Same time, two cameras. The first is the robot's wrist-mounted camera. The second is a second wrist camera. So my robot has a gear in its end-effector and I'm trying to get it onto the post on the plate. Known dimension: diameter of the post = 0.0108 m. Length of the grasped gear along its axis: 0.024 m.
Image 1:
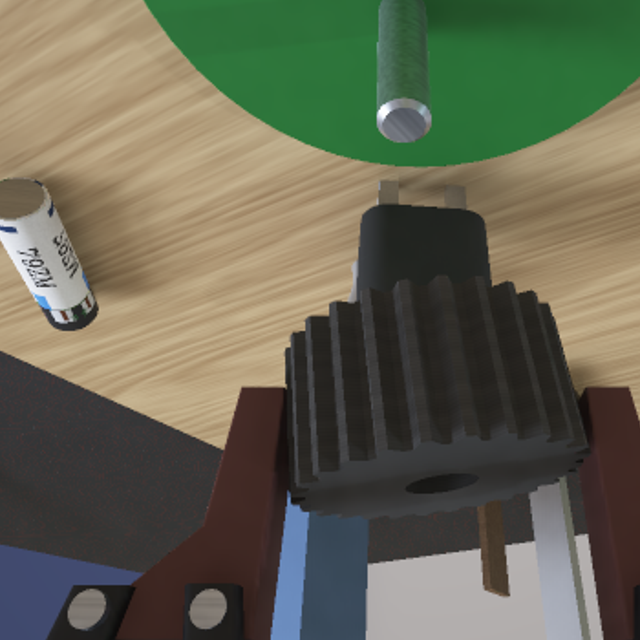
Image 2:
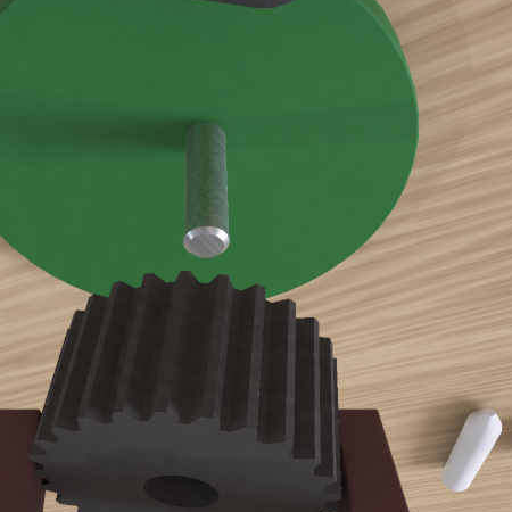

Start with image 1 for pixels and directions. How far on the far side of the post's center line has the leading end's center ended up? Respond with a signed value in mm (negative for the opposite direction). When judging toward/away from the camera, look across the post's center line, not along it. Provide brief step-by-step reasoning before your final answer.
Image 1: leading end at (421, 348), post at (404, 125)
Image 2: leading end at (198, 364), post at (206, 246)
Let g be the gap along the axis, d the offset away from image 1's camera, and s the offset to the right in image 1
s ≈ 2.2 mm
In image 1 it looks 37.7 mm out along the axis: 0.64 g + 0.77 d - 0.01 s = 37.7
In image 2 it looks 20.7 mm out along the axis: 0.75 g - 0.66 d - 0.03 s = 20.7
Solving: g = 40.9 mm, d = 15.0 mm
=> 15.0
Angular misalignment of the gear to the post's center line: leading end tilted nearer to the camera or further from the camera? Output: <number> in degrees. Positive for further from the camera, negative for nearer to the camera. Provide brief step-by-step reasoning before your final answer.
Leading end at (421, 348)
20 mm back along its center line: (438, 459)
If it were straight, that would be at (424, 457)
The difference has a component of 3.3 px further from the camera
At about 2.19 px/mm, that's 3.3 / 2.19 = 1.5 mm
Its rear end leans asin(1.5 / 20) = 4° that way, so its leading end points nearer to the camera
=> -4
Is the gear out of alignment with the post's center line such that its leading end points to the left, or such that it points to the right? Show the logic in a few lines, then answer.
Leading end at (421, 348)
20 mm back along its center line: (438, 459)
If it were straight, that would be at (424, 457)
The difference has a component of 13.9 px to the right
At about 6.25 px/mm, that's 13.9 / 6.25 = 2.2 mm
Its rear end leans asin(2.2 / 20) = 6° that way, so its leading end points to the left
=> left
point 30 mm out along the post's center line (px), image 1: (406, 246)
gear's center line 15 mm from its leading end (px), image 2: (188, 440)
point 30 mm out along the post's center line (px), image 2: (207, 355)
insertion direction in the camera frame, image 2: [0.02, -0.84, 0.55]
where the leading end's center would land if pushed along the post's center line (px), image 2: (198, 199)
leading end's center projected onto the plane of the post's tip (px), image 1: (416, 181)
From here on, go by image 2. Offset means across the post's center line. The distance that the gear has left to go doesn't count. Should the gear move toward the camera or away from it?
away
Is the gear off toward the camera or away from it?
toward
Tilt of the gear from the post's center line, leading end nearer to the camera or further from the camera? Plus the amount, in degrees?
5° further
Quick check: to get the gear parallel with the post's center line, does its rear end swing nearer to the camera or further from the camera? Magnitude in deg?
5° further
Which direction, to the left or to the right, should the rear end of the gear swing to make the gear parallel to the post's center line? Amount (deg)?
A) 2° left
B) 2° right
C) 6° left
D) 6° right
D
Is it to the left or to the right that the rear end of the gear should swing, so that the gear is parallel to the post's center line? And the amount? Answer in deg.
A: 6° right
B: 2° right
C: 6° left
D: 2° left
A
